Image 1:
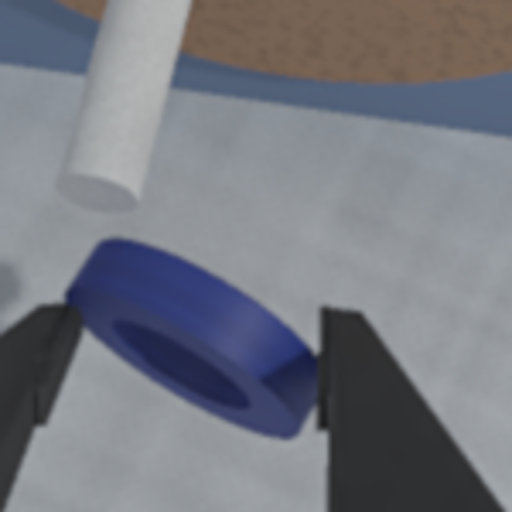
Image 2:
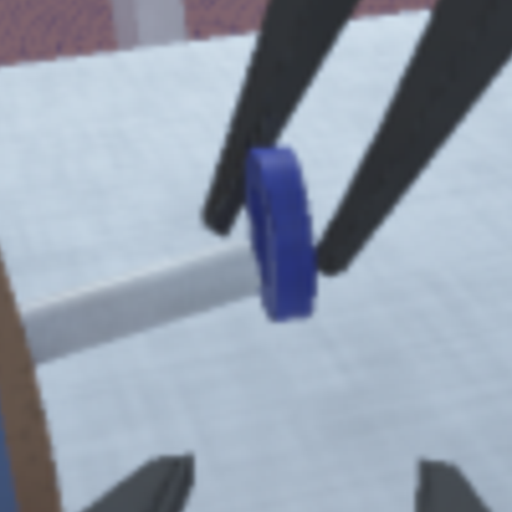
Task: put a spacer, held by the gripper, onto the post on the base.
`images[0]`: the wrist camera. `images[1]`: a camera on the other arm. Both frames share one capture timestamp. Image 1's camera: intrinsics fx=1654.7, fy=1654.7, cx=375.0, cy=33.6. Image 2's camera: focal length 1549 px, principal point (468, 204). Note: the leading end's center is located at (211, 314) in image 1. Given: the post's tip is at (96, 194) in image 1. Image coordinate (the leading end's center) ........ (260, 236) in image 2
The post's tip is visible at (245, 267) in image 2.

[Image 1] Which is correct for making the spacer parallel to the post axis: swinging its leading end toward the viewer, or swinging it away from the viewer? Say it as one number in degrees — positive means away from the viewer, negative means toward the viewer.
6
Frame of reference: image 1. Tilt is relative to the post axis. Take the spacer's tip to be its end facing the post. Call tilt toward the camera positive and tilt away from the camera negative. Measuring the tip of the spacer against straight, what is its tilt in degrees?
+6°
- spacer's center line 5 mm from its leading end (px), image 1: (186, 356)
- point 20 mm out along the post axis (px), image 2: (360, 232)
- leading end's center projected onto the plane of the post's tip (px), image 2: (202, 254)
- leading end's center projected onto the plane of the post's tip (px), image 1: (231, 224)
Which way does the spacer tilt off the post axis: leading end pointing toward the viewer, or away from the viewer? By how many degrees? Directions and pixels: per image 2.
17° away
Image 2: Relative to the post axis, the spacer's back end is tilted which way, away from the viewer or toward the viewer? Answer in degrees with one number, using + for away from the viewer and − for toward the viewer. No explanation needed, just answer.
-17
